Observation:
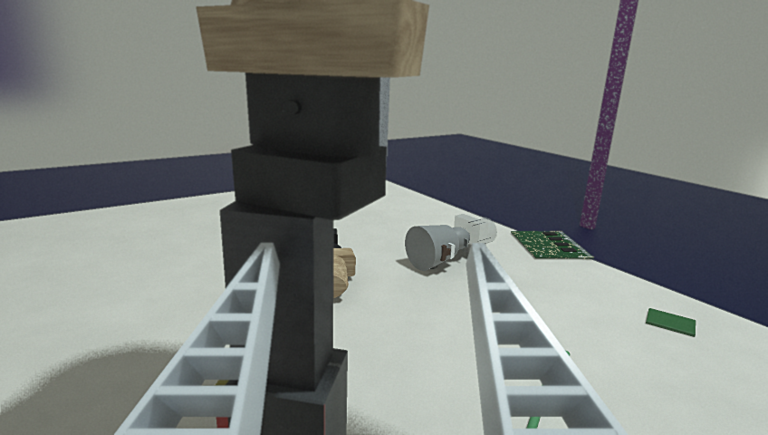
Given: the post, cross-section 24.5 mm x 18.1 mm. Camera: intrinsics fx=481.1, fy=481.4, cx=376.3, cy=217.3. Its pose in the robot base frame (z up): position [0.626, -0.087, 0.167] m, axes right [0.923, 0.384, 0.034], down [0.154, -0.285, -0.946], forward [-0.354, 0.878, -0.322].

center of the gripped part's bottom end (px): [312, 198]
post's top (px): [279, 204]
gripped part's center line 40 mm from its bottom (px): [307, 41]
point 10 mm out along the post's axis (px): [278, 166]
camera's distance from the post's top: 12.9 cm
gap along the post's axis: 0.5 mm
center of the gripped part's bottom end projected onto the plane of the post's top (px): [312, 200]
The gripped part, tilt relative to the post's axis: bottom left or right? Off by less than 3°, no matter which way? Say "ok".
ok
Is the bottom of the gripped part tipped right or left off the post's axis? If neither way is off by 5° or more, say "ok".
ok
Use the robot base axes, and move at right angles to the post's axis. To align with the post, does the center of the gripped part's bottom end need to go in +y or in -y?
-y
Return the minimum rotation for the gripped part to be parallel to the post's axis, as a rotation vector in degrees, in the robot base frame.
[0, 1, 0]
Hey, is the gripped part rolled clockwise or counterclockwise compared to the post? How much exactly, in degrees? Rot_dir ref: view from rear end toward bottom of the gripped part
clockwise, 16.5°
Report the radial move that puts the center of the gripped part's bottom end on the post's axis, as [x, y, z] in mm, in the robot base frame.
[-5.6, -7.3, 0.0]
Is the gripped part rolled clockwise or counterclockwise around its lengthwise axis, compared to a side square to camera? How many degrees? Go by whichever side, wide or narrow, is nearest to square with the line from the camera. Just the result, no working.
clockwise, 35.3°
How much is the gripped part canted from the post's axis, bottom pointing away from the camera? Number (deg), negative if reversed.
-0.5
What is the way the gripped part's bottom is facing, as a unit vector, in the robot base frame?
[0.02, 0.00, -1.00]
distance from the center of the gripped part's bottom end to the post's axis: 9.2 mm
